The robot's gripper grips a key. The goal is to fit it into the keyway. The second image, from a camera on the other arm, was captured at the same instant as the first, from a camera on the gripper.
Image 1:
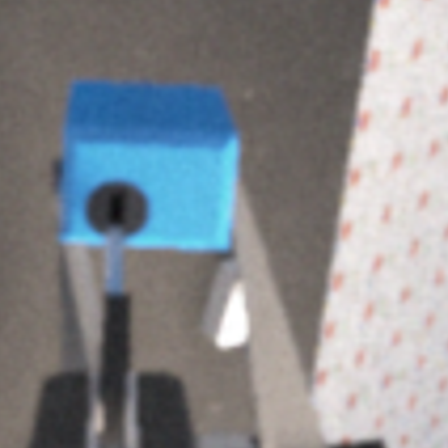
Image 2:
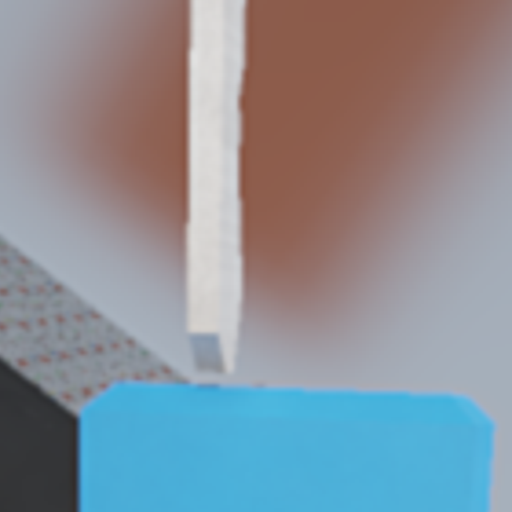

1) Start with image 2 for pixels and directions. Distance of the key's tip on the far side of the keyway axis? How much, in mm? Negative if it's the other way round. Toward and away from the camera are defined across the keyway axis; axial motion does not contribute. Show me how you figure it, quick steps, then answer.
Image 2: tip at (214, 371), keyway at (230, 386)
Image 1: tip at (113, 230), keyway at (117, 210)
Let g be the gap along the axis, d the offset away from image 2's camera, and s the offset to the right in image 2
s ≈ -1.4 mm
In image 2 it looks 1.1 mm out along the axis: 1.0 g - 0.01 d = 1.1
In image 1 it looks 3.6 mm out along the axis: 0.43 g - 0.89 d - 0.18 s = 3.6
Solving: g = 1.1 mm, d = -3.2 mm
Answer: -3.2
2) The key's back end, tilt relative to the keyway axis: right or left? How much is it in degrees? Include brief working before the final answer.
Tip at (214, 371)
20 mm back along its center line: (218, 107)
If it were straight, that would be at (220, 109)
The difference has a component of 2.1 px left
At about 12.86 px/mm, that's 2.1 / 12.86 = 0.2 mm
Its back end leans asin(0.2 / 20) = 1° that way, so its tip points right
Answer: Left, 1 deg
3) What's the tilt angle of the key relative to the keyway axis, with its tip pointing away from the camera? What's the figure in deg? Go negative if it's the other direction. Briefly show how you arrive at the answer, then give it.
Tip at (214, 371)
20 mm back along its center line: (218, 107)
If it were straight, that would be at (220, 109)
The difference has a component of 1.9 px toward the camera
At about 2.74 px/mm, that's 1.9 / 2.74 = 0.7 mm
Its back end leans asin(0.7 / 20) = 2° that way, so its tip points away from the camera
Answer: 2
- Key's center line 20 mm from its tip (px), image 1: (113, 290)
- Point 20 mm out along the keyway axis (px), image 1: (117, 263)
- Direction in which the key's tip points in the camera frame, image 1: [0.00, -0.29, 0.96]
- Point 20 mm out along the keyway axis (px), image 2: (237, 133)
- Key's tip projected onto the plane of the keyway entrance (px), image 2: (214, 385)
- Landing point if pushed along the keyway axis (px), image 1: (113, 227)
